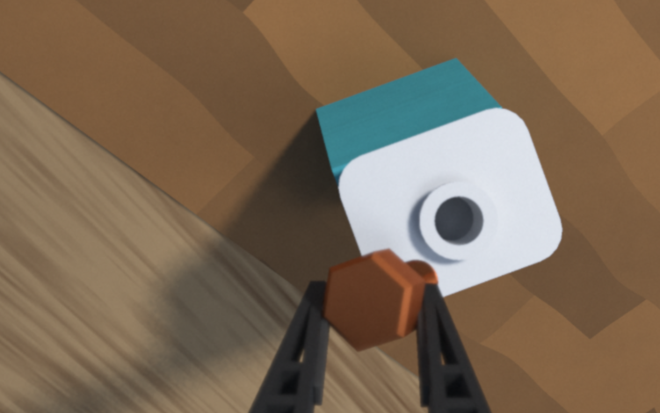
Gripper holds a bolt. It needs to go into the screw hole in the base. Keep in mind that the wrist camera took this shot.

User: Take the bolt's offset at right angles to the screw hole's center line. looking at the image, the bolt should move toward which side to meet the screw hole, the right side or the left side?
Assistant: the right side

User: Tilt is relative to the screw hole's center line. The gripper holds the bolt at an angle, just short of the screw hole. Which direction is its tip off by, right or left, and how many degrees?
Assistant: Right, 19 degrees

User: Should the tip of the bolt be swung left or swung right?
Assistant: It should be swung left.

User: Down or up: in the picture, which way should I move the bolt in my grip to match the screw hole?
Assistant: up
